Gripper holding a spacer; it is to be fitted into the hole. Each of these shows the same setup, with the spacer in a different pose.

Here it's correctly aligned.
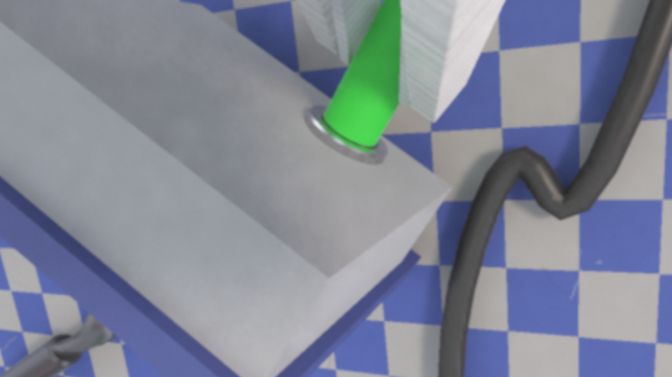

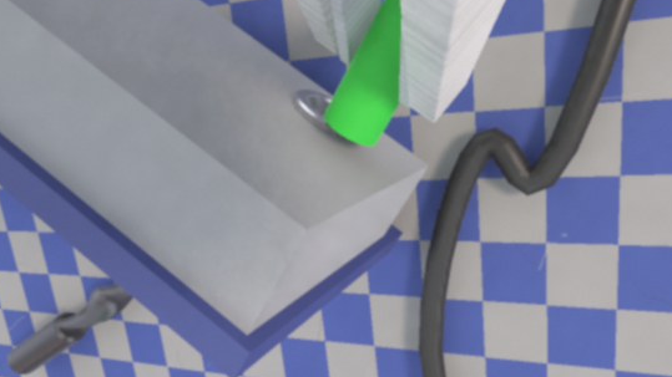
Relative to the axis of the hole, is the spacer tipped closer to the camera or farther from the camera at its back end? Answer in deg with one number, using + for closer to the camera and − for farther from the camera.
0
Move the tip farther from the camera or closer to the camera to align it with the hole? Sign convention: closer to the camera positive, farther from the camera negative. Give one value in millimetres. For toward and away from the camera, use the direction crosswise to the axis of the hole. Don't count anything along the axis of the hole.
-11.6
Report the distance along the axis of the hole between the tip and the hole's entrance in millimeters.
2.2 mm

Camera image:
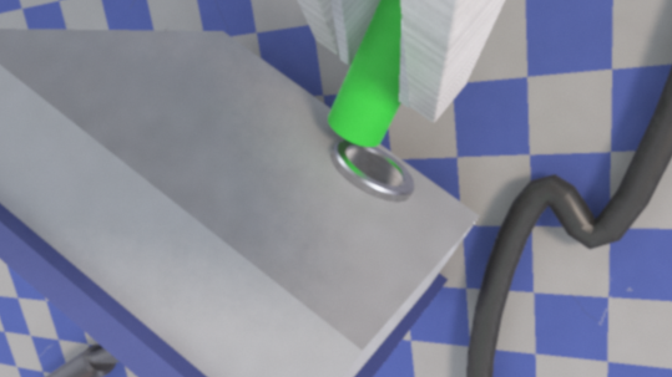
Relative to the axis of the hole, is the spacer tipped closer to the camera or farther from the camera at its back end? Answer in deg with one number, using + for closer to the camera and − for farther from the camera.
4
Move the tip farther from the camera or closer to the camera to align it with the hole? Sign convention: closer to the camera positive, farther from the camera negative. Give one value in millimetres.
5.0
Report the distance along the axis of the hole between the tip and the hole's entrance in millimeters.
2.2 mm

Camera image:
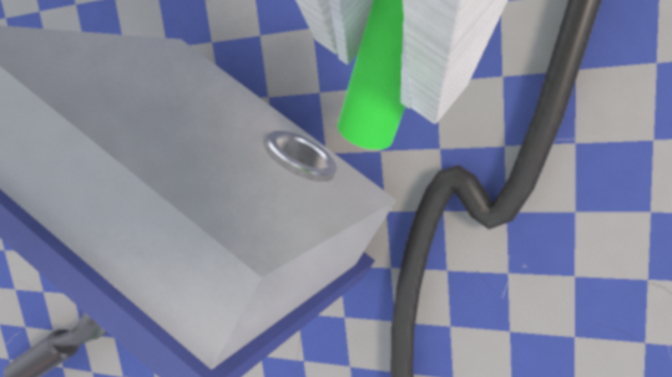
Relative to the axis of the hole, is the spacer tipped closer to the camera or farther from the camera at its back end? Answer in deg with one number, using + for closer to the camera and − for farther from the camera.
13
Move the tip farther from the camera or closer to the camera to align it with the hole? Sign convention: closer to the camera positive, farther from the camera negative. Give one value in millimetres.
-11.3
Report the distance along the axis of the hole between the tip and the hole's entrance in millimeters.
14.7 mm

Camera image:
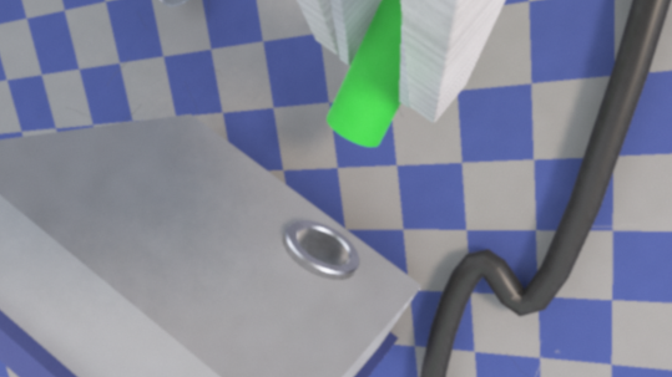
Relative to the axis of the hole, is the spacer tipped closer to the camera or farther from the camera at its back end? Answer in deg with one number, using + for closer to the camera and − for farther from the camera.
1
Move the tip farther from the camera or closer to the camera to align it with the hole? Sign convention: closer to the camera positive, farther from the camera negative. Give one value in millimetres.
1.5
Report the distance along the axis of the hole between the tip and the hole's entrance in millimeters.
24.9 mm

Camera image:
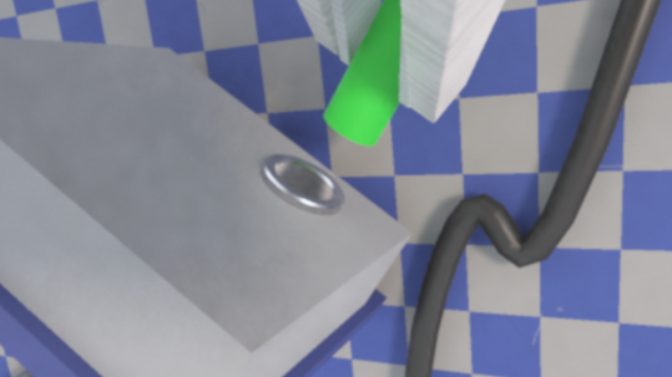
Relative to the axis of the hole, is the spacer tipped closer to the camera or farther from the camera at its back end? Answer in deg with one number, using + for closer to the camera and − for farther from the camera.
0
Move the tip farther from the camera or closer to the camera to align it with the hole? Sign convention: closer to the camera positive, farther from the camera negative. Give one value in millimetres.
4.3
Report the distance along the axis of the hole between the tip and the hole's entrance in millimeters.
11.8 mm

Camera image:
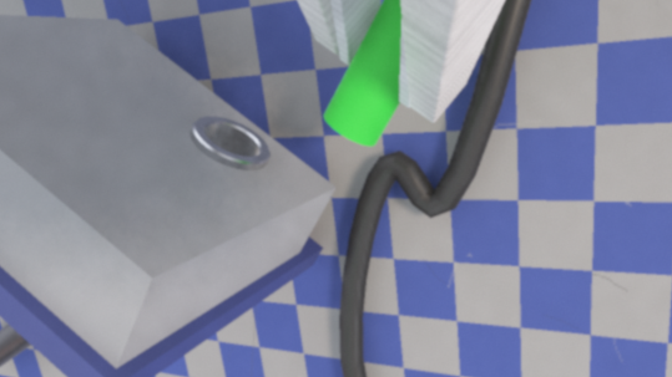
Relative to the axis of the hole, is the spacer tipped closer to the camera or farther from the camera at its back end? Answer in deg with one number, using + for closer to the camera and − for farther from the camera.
-3
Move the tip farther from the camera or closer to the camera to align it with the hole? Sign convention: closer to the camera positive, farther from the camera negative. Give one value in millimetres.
-11.1
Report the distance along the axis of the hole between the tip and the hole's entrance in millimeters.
18.8 mm

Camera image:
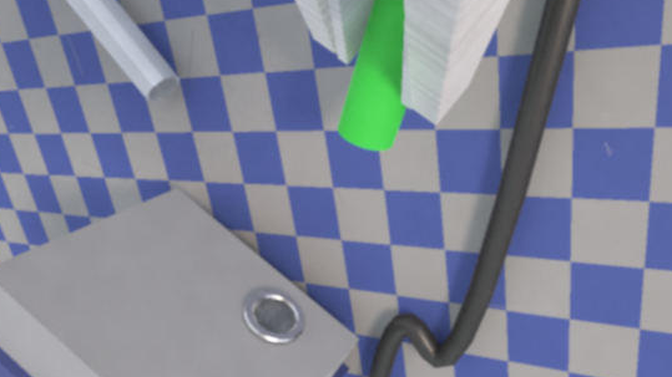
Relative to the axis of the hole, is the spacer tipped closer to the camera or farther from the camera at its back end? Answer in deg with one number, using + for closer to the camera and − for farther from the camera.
-2
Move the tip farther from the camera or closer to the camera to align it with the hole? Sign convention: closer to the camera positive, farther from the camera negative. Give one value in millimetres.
-5.6
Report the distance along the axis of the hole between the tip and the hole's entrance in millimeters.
62.7 mm
